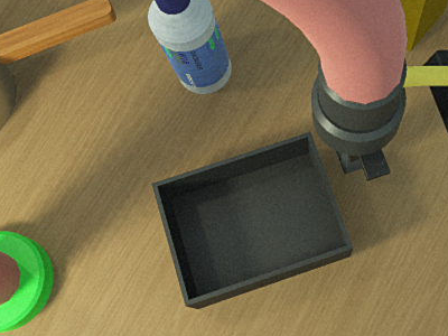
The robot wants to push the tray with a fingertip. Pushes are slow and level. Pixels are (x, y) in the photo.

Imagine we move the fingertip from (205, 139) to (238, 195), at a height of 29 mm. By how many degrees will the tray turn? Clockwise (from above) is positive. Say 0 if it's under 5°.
0
